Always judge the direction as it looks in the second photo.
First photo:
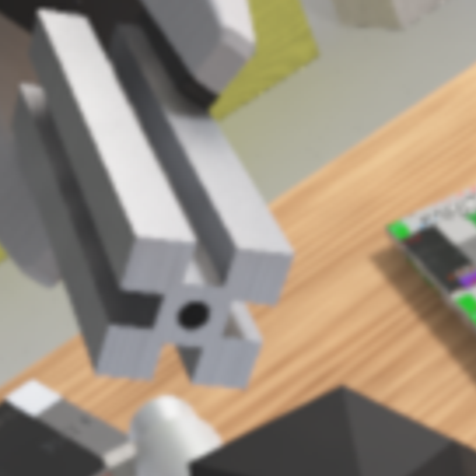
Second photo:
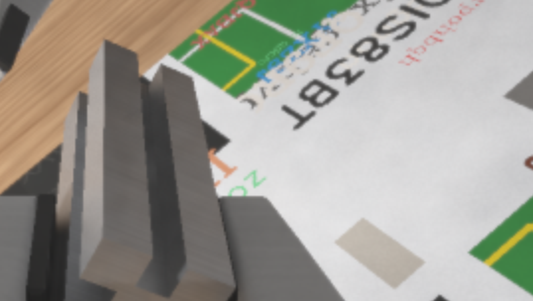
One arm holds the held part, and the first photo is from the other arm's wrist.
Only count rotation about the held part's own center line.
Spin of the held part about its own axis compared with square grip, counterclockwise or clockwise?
Clockwise

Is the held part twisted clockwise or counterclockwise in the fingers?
Clockwise

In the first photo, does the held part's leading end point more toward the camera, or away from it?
Toward
